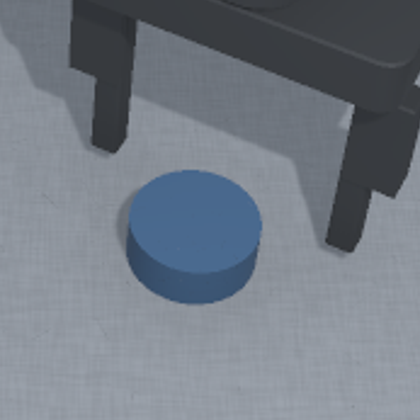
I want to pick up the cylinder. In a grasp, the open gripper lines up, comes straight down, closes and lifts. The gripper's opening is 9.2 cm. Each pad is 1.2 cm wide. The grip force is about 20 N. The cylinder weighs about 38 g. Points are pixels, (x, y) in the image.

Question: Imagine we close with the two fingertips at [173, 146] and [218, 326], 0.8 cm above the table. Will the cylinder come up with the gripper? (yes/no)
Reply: yes
